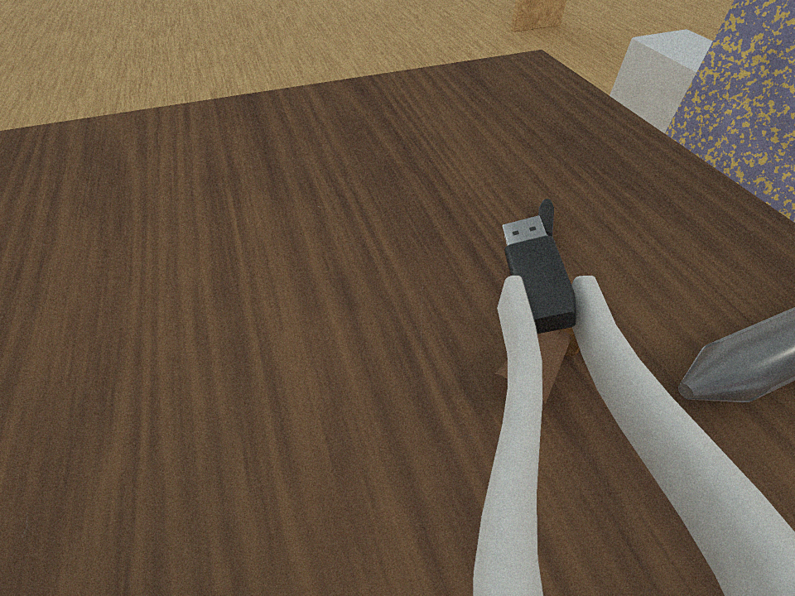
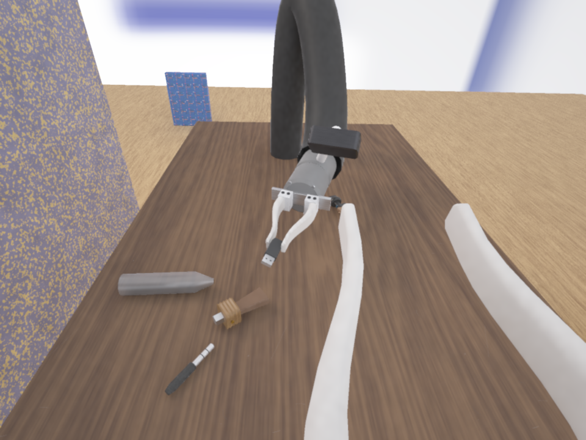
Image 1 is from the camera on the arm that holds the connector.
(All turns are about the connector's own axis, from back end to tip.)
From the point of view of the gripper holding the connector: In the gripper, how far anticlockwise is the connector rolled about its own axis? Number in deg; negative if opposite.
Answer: +19
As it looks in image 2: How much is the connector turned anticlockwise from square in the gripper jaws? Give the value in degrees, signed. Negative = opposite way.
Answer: -19
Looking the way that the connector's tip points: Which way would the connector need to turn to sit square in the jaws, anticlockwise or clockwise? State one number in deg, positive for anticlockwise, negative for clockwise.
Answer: -19
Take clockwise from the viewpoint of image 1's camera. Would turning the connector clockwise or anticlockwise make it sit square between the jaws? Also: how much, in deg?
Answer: 19 degrees clockwise
